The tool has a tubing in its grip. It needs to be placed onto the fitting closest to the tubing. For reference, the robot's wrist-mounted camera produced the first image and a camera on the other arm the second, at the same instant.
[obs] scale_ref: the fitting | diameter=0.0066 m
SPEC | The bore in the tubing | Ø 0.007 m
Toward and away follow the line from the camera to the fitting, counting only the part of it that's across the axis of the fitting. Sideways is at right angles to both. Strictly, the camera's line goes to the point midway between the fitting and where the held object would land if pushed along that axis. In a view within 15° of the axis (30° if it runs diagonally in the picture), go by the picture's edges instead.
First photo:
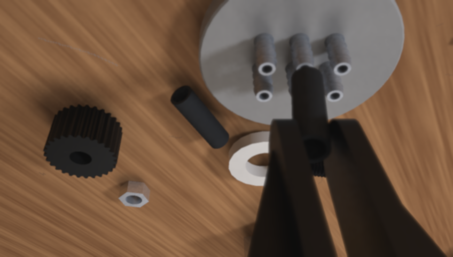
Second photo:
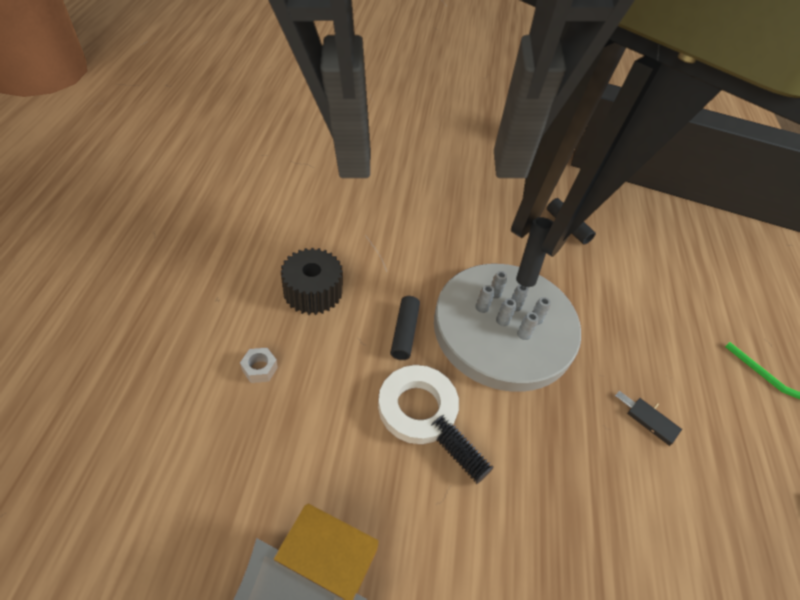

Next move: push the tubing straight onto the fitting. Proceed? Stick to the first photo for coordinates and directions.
Not yet. Swing the tubing's tail end 3.8° right and 10.4° away from the camera, pivoting on its leading end. Then push it straight on.
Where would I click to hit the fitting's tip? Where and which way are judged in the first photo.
[304, 69]
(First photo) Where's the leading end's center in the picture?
[306, 79]
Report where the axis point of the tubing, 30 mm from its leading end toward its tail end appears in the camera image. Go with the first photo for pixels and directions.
[311, 148]
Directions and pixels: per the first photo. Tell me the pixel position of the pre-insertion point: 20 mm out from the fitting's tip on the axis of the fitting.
[314, 118]
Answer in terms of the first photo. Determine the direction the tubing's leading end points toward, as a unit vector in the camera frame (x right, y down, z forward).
[0.10, -0.64, 0.76]
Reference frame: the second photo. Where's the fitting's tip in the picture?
[523, 287]
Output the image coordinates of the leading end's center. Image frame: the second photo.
[525, 281]
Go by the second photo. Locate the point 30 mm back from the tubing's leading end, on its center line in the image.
[544, 224]
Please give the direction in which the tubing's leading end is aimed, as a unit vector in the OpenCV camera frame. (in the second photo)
[-0.09, 0.75, 0.65]
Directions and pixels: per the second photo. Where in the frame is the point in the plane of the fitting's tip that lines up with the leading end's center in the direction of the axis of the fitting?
[523, 287]
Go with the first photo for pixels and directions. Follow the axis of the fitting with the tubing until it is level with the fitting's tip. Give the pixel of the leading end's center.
[304, 68]
